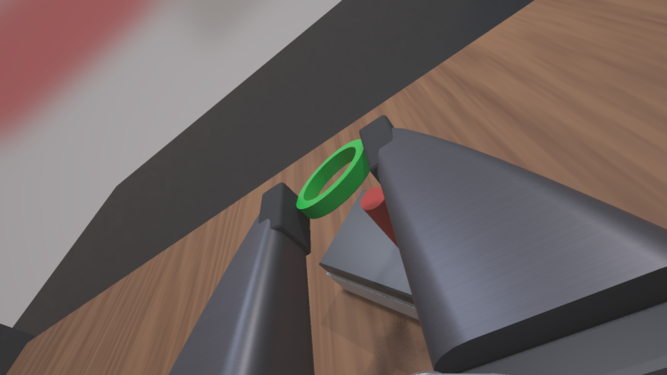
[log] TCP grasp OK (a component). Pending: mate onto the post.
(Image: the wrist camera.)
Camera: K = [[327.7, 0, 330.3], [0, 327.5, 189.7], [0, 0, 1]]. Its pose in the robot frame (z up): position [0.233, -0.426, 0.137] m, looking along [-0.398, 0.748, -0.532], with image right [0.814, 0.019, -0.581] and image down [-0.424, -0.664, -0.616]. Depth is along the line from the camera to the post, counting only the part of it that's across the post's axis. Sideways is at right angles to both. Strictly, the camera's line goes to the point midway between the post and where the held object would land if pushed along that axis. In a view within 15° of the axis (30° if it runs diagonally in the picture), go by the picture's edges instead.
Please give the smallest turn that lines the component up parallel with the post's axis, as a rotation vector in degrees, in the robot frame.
[11, 9, 0]
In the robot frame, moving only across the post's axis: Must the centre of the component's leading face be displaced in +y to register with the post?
Yes
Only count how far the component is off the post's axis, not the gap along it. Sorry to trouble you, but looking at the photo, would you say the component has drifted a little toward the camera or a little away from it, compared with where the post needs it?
toward
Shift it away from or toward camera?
Away
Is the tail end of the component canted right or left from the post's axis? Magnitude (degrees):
Left, 4 degrees
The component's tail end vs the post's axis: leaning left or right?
Left
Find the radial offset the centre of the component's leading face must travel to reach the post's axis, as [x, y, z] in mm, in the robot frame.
[-1.1, 15.4, 0.0]
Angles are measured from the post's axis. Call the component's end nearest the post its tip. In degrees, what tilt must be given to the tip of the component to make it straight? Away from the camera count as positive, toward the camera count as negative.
+14°
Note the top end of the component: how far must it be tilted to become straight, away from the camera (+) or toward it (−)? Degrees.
-14°
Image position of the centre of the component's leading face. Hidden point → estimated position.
(339,183)
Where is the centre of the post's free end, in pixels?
(372,198)
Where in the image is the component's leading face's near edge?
(349,198)
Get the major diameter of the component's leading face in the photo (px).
92 px
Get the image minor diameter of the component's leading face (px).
30 px
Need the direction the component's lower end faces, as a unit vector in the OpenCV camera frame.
[0.69, 0.66, 0.31]
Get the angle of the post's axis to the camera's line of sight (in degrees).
52 degrees
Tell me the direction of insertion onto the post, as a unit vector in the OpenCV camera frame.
[0.58, 0.62, 0.53]
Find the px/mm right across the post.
2.6
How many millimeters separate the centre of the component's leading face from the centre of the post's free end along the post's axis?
23.9 mm
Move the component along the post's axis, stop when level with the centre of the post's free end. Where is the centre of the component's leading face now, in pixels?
(379,227)
